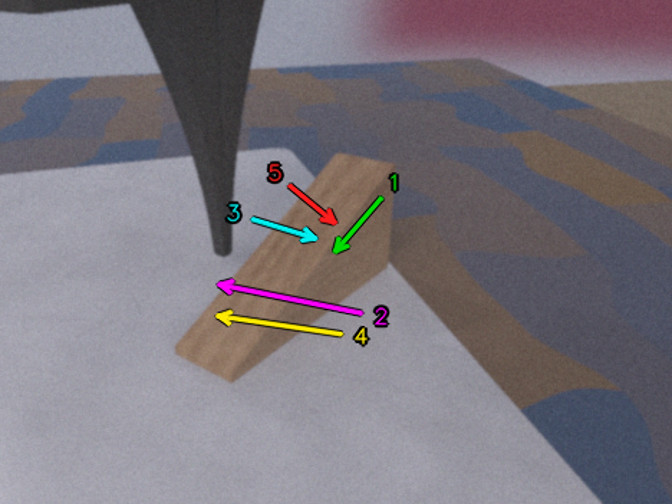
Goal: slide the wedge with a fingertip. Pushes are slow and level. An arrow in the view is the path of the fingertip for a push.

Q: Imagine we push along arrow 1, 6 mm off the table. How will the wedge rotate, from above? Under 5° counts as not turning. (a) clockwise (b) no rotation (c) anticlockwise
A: b
